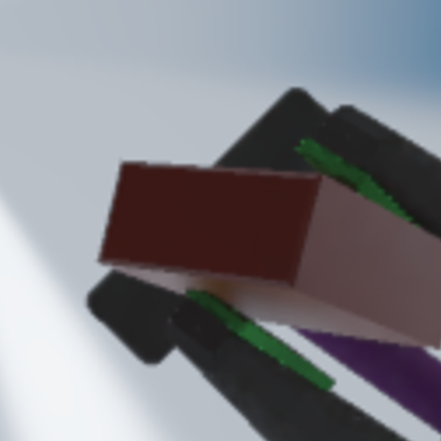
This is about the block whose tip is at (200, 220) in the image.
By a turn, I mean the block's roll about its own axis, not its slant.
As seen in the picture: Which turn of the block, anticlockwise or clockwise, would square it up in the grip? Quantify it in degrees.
25° clockwise
